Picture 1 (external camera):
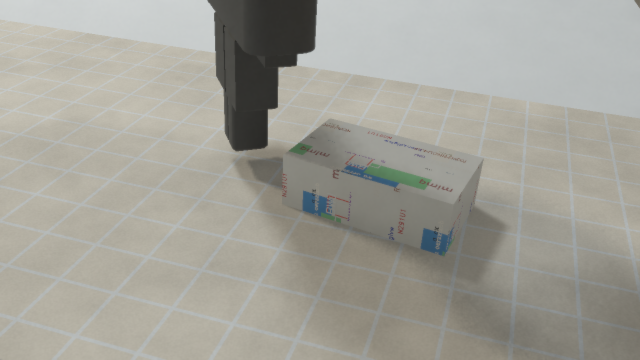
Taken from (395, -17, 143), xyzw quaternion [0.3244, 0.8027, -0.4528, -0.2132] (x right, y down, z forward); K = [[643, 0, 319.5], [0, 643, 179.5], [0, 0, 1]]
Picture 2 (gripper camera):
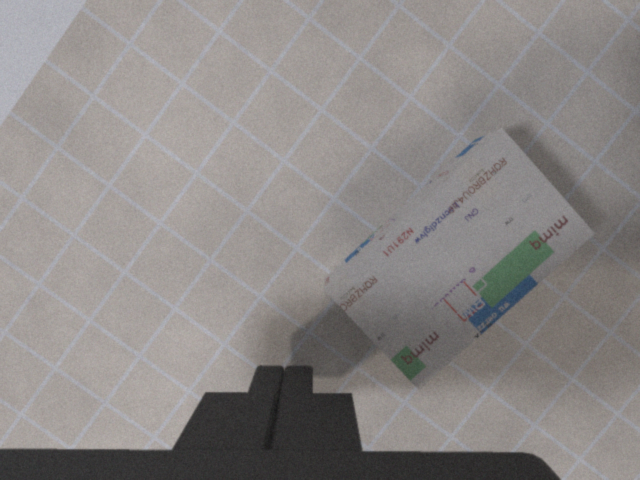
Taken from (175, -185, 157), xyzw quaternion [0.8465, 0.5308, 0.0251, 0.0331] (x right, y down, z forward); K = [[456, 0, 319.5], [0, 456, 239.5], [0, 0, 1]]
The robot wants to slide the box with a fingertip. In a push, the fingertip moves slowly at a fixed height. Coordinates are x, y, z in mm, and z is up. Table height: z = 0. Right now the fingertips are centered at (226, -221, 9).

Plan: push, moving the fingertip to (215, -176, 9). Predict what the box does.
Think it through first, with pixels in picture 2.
The push goes from (284, 386) to (391, 299).
In picture 2, it goes mostly right.
The center of mass is at (448, 257).
The push's line passes through the center of mass.
Pushing right, through the center of mass, slides it with almost no turn.
Answer: It slides along with almost no turn.

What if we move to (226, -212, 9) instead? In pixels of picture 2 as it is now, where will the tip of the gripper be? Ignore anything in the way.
(309, 375)

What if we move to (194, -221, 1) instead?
(246, 299)
